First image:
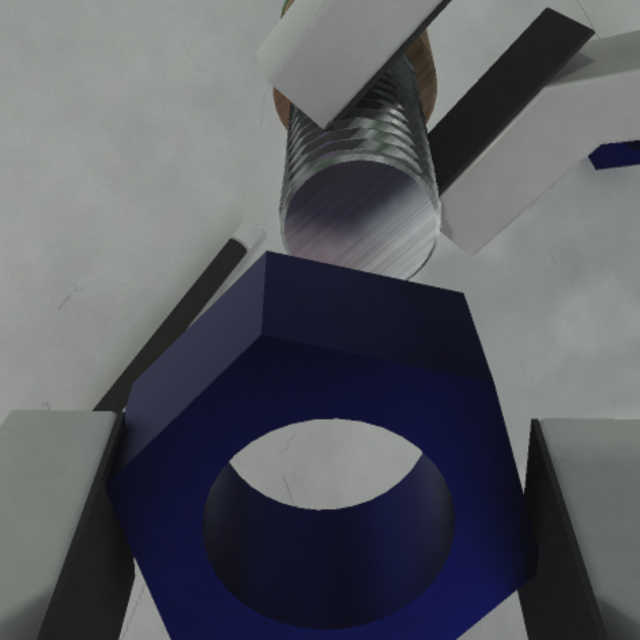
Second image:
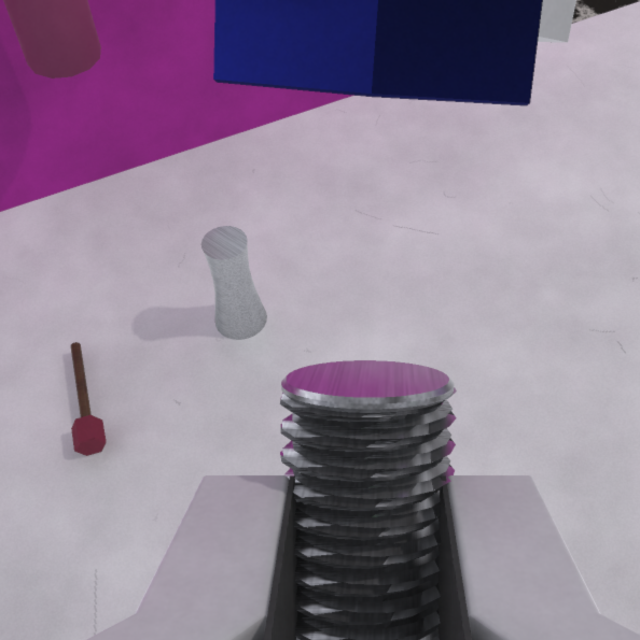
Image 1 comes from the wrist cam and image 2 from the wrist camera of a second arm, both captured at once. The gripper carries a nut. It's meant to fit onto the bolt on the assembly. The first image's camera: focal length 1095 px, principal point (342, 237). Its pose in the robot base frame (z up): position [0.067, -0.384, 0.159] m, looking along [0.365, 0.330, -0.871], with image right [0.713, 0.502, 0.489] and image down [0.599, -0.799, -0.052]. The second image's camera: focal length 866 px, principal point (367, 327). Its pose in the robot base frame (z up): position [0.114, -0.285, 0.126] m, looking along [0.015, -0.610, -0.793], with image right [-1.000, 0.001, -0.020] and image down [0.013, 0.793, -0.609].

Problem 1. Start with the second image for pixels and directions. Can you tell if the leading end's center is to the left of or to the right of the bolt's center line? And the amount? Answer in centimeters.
0.0 cm

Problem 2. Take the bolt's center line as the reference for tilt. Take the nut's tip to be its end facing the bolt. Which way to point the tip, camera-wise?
Toward the camera.

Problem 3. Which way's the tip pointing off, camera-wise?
Away from the camera.

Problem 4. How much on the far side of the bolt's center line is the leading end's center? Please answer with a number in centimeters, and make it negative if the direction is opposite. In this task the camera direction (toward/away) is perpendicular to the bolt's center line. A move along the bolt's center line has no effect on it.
0.5

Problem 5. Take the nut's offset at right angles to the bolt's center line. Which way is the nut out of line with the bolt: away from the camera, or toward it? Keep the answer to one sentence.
It is out of line away from the camera.

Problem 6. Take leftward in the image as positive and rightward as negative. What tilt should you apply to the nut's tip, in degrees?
-4°

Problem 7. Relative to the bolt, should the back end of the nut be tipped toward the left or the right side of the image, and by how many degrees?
Toward the left side, 4 degrees
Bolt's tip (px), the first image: (360, 228)
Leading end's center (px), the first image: (324, 419)
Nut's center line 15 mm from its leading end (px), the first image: (328, 513)
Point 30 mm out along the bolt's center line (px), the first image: (366, 380)
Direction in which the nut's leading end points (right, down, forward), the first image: [-0.04, -0.37, 0.93]
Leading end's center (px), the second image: (372, 92)
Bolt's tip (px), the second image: (367, 377)
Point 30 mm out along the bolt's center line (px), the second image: (369, 99)
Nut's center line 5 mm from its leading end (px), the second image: (375, 45)
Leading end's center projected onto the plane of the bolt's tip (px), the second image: (370, 366)
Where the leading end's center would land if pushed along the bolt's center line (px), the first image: (327, 255)
